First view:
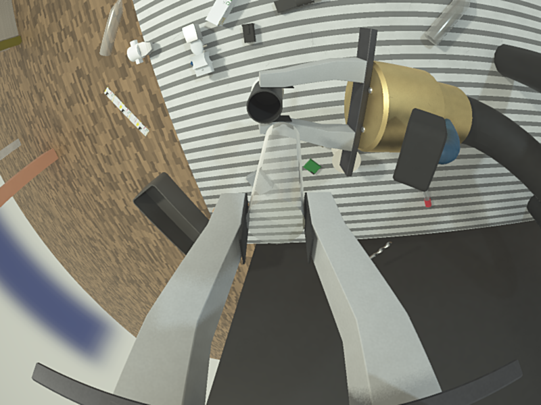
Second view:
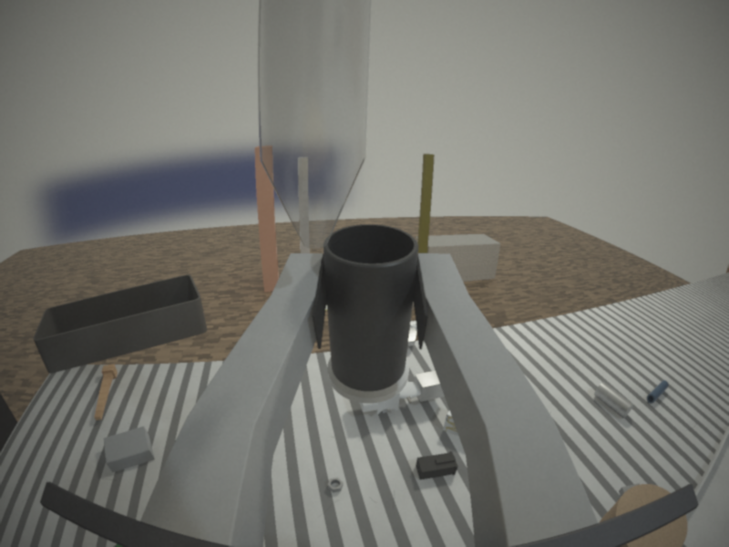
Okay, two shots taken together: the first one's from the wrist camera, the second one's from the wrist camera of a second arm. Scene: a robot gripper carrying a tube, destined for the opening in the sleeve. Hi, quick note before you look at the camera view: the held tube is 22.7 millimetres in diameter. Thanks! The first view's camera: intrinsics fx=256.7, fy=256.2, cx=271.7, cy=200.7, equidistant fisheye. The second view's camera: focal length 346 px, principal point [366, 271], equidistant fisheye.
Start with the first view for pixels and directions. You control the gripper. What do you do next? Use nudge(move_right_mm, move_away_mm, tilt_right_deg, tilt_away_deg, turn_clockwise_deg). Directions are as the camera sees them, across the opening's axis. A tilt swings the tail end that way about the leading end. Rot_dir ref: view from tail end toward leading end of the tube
nudge(-14.9, -12.6, 2, 1, 0)
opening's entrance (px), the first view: [264, 107]
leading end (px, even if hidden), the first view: [283, 127]
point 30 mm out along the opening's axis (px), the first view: [261, 121]
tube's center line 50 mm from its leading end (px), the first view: [280, 158]
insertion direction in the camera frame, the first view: [0.03, -0.61, 0.79]
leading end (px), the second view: [315, 243]
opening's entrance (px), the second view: [370, 242]
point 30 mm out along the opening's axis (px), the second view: [372, 133]
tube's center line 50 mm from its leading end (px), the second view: [314, 20]
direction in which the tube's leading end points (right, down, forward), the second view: [-0.03, 0.87, 0.48]
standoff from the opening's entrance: 0.66 cm
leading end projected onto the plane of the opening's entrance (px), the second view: [316, 267]
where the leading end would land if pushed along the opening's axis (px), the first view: [283, 124]
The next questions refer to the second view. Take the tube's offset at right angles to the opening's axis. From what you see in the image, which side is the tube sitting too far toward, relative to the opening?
The left
